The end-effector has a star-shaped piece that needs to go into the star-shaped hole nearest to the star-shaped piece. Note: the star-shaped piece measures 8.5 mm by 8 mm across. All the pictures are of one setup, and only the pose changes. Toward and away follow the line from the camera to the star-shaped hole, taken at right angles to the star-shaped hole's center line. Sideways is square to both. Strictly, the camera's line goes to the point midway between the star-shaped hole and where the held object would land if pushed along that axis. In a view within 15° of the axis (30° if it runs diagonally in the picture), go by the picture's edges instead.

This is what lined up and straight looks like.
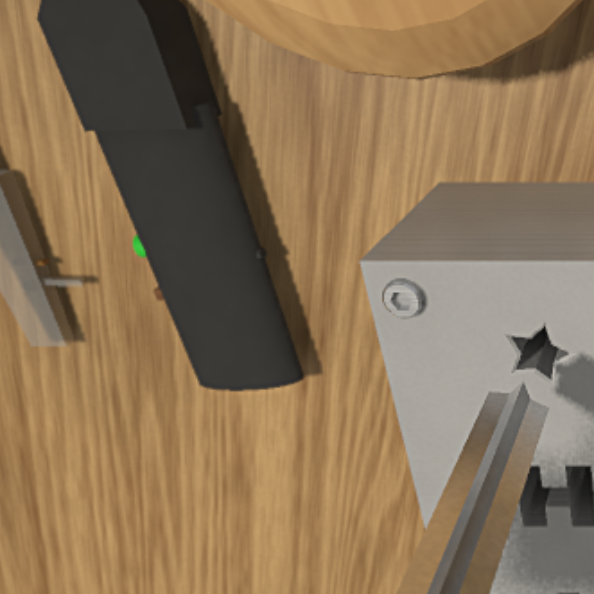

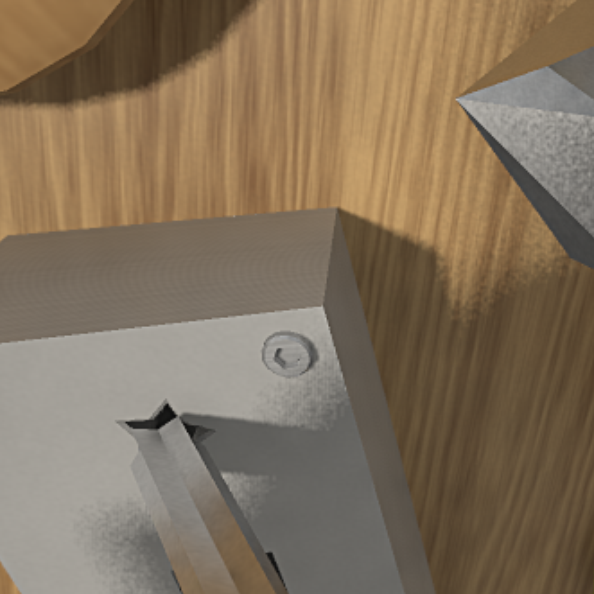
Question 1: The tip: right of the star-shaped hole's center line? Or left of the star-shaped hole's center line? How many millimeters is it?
0 mm

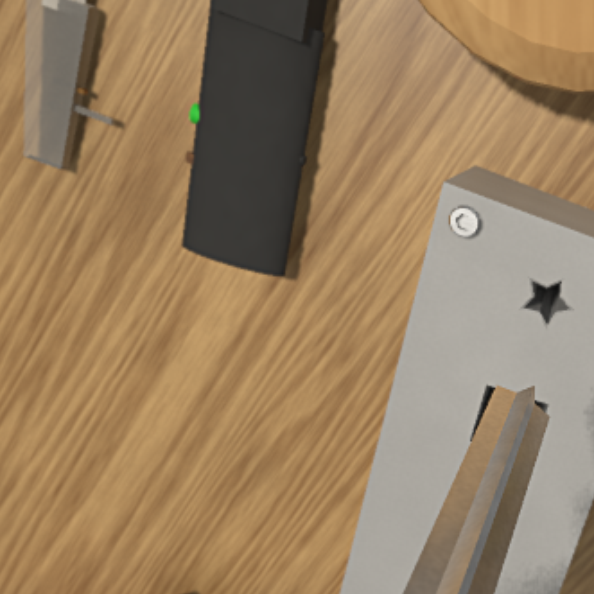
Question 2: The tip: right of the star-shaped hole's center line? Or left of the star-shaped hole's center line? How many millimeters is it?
left, 1 mm

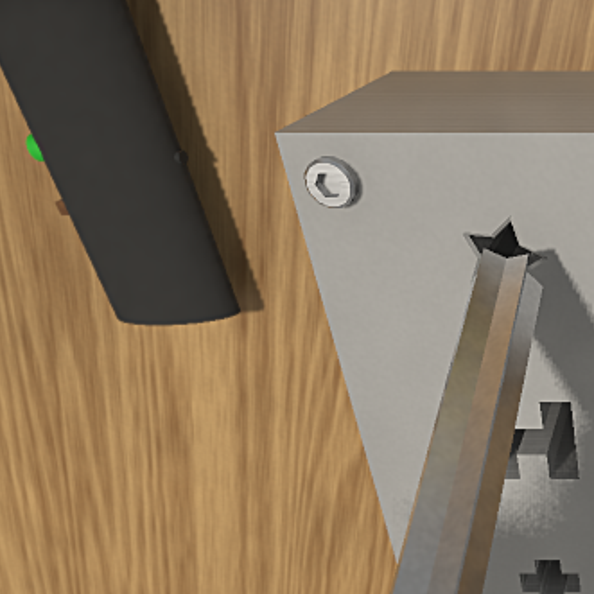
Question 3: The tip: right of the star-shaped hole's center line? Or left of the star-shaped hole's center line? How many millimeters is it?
right, 1 mm
